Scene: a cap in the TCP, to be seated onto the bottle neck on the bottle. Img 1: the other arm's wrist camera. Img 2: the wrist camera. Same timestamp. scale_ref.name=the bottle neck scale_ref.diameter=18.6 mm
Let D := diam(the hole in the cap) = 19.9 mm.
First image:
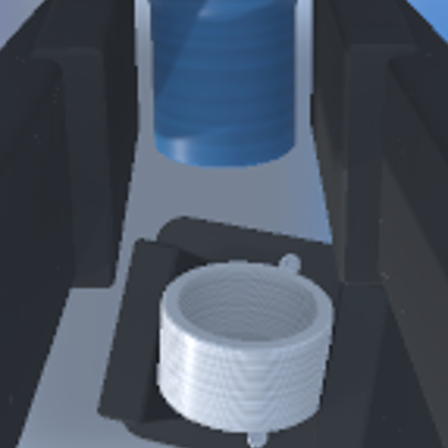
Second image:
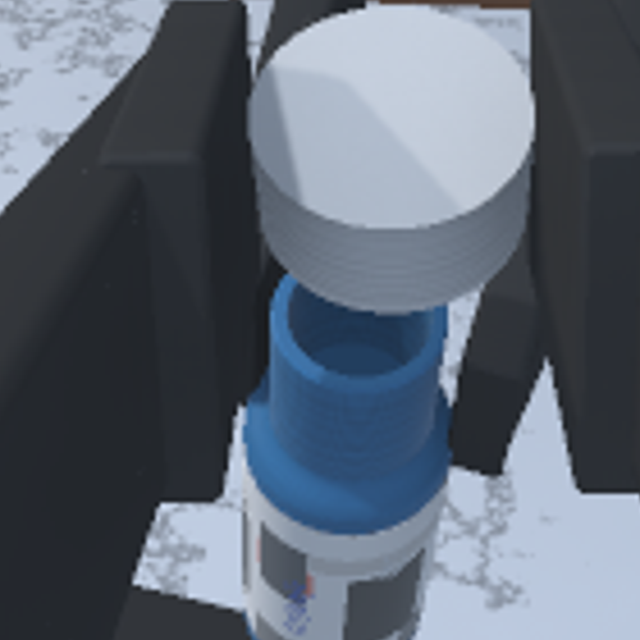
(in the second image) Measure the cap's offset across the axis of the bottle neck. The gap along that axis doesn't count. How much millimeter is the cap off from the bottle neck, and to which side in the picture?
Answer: 2.1 mm to the right
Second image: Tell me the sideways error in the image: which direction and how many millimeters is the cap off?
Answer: Right, 2.1 mm
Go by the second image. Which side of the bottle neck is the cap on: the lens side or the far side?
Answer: the lens side
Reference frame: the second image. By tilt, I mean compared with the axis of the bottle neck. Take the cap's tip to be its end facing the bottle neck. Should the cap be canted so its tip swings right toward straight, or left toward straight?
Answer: Left
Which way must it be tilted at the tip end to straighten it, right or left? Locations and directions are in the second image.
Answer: left
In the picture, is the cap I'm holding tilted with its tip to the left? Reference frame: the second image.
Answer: No
